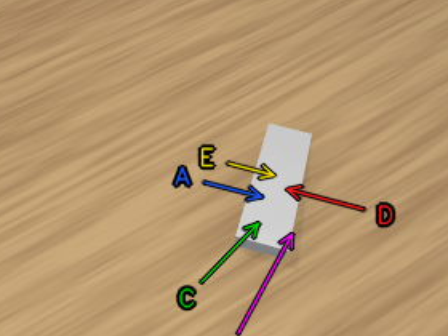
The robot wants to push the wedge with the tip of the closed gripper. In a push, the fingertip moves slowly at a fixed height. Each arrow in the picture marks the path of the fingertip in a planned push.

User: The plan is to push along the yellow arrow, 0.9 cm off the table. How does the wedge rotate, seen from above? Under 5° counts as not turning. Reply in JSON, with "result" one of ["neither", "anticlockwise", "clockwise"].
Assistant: {"result": "clockwise"}

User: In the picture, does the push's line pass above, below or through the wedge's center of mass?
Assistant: Above it

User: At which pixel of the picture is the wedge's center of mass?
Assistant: (272, 200)

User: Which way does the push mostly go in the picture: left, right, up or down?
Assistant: right
